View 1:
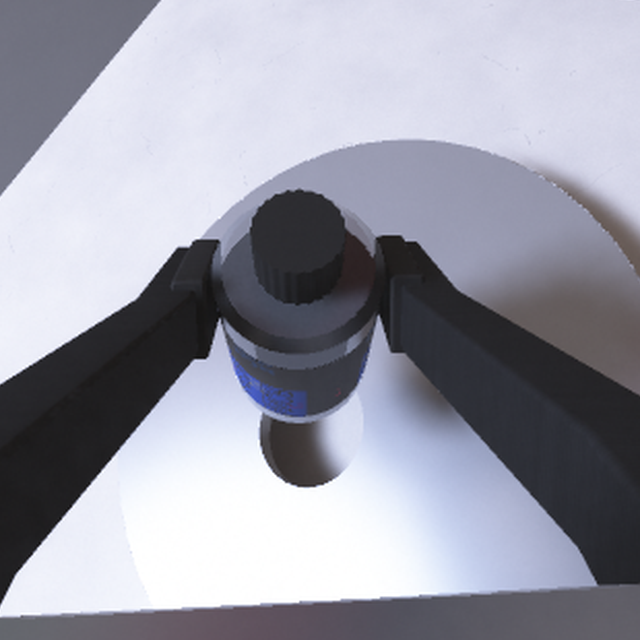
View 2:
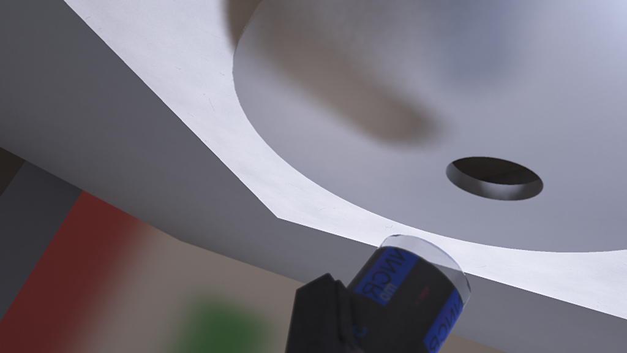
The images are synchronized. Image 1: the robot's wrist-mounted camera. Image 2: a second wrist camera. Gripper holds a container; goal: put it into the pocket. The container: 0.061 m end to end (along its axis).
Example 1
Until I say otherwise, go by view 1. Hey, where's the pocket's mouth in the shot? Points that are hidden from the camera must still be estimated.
[310, 424]
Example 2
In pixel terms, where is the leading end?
[300, 356]
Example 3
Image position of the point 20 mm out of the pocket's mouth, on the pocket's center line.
[280, 409]
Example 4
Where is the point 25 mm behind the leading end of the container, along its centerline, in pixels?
[299, 316]
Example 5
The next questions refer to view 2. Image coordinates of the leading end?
[426, 265]
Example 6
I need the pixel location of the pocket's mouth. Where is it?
[491, 180]
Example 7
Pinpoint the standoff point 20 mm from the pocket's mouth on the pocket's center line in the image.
[479, 230]
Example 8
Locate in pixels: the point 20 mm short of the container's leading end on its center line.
[393, 313]
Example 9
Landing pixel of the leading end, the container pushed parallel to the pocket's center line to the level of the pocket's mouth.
[454, 162]
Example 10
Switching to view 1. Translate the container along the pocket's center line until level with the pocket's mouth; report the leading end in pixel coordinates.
[354, 396]
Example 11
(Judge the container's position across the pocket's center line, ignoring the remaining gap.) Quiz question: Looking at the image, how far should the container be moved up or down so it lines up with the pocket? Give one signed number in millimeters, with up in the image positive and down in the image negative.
-6.8 mm
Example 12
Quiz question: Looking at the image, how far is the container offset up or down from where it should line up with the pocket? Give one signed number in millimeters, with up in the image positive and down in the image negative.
+6.8 mm
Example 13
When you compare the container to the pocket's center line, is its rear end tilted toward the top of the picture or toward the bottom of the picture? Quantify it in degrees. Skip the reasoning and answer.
2 degrees up
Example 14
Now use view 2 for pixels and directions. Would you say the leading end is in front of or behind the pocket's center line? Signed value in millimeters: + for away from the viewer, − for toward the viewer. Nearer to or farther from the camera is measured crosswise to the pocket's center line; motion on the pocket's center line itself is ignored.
-7.2
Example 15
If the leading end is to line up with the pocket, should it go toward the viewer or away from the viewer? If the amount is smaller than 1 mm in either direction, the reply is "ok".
away
